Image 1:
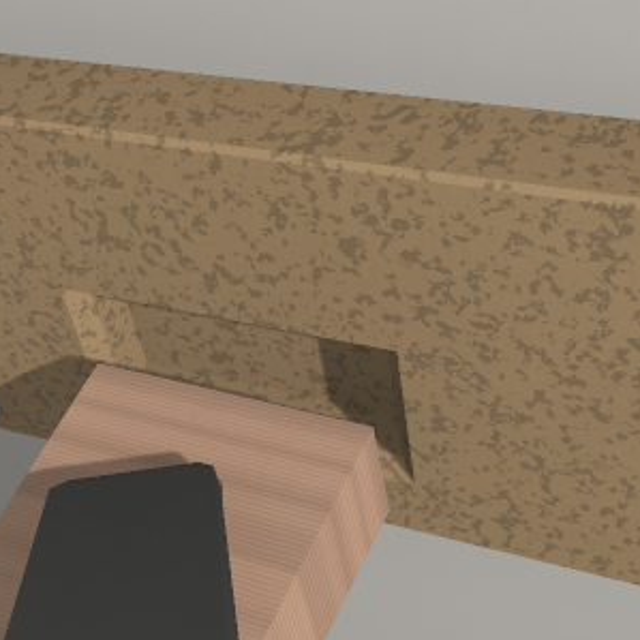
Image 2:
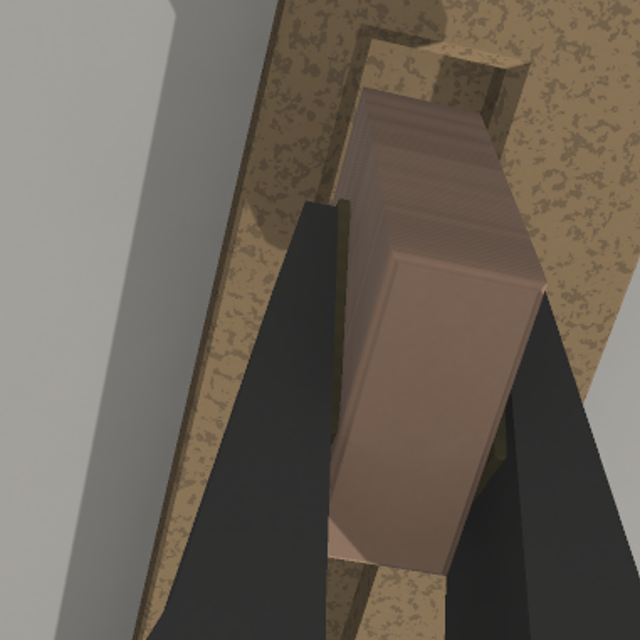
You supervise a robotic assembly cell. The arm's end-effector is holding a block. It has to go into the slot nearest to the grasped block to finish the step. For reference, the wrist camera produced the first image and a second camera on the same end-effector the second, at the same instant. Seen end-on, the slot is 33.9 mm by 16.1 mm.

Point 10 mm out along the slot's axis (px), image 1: [196, 456]
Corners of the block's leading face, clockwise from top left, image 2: [368, 92], [470, 116], [402, 341], [307, 322]
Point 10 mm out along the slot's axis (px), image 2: [413, 230]
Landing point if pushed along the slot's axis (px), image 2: [382, 208]
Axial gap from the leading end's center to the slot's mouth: 3.9 mm
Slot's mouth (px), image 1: [237, 386]

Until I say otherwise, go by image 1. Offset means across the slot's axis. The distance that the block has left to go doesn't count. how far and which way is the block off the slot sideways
3.1 mm right

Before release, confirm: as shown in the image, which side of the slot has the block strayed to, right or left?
Right

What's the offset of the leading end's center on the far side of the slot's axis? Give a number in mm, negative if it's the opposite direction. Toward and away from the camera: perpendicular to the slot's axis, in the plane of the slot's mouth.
0.5
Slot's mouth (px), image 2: [403, 193]
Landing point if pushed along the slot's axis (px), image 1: [260, 403]
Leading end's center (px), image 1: [245, 430]
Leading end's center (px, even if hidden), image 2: [386, 222]
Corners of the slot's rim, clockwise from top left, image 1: [80, 304], [379, 362], [395, 469], [118, 406]
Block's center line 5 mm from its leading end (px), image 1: [224, 466]
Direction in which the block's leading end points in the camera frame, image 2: [-0.08, -0.44, 0.89]

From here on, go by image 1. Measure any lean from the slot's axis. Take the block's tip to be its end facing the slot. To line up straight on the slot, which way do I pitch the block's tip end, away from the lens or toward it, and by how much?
Away from the lens, 2°

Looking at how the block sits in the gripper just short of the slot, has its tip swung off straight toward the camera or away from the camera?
Its tip has swung 2° toward the camera.
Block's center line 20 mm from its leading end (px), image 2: [399, 301]

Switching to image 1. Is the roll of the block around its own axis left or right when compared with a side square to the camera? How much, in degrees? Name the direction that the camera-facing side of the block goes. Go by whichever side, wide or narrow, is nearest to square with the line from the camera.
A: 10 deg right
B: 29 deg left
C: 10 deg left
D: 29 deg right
B
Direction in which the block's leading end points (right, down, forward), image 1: [0.45, -0.79, 0.41]

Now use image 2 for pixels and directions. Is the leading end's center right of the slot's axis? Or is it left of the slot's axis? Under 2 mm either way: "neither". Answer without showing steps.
Left
